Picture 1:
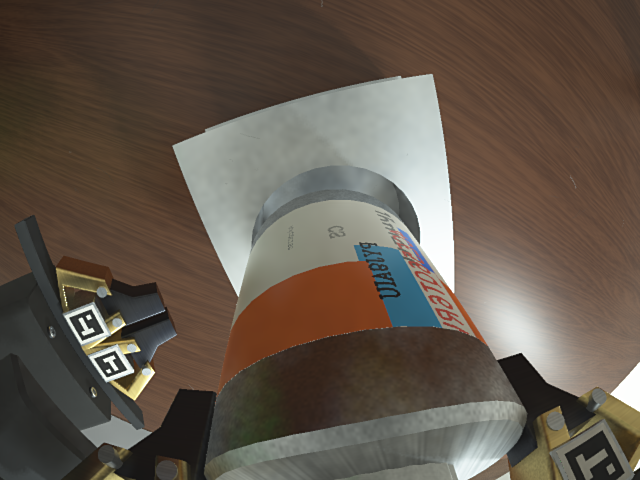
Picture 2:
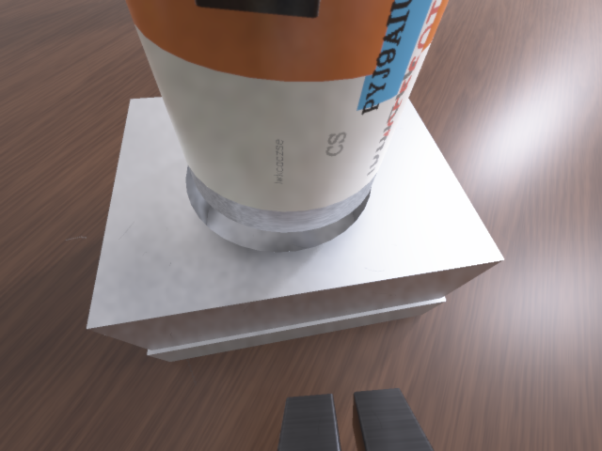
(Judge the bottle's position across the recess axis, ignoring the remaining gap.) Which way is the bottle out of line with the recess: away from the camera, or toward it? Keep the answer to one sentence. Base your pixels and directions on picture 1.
It is out of line away from the camera.

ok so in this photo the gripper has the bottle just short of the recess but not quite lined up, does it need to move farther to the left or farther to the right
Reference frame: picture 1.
farther to the right

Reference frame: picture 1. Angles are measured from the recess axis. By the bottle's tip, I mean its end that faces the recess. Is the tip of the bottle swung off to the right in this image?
No.

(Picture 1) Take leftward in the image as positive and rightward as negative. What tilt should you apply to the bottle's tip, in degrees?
-2°

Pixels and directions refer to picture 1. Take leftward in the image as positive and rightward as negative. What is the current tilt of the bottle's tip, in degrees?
2°
